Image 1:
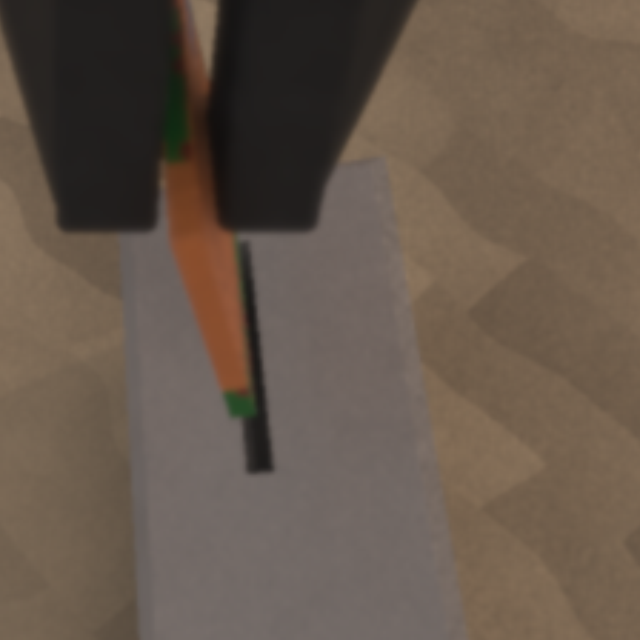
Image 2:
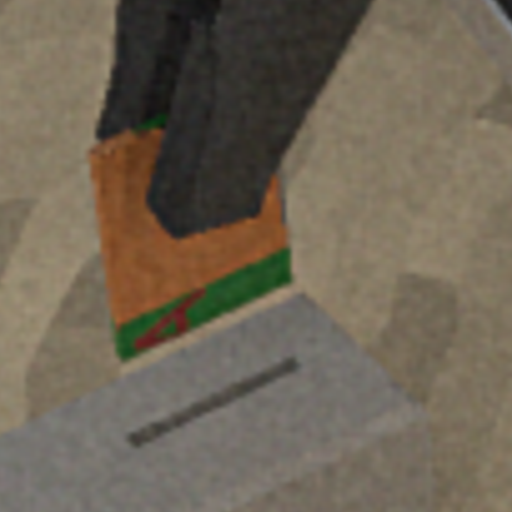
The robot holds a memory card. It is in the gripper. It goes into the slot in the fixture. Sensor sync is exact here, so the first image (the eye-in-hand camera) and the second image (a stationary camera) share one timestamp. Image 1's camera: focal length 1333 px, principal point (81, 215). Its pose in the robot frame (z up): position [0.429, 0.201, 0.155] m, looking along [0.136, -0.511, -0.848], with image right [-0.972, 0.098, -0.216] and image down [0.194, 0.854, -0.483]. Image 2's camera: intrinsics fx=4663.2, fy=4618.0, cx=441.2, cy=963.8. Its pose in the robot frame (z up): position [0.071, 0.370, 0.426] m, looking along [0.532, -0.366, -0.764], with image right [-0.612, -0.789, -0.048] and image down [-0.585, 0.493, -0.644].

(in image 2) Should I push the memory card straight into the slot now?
Yes. It's lined up and straight, so guide it straight in.
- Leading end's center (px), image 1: (231, 289)
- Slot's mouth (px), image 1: (248, 352)
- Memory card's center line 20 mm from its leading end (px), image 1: (198, 174)
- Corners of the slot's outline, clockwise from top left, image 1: (224, 243), (249, 239), (274, 472), (246, 474)
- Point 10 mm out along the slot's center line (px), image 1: (236, 308)
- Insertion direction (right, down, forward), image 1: [0.22, 0.48, 0.85]
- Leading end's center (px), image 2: (205, 319)
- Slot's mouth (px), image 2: (214, 402)
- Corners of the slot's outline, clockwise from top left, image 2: (123, 437), (292, 356), (303, 367), (134, 448)
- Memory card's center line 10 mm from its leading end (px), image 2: (197, 256)
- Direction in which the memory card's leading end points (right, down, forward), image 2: [0.05, 0.65, 0.76]
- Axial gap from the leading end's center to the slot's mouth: 14 mm
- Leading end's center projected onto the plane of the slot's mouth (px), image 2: (214, 401)
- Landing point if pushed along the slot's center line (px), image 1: (248, 351)
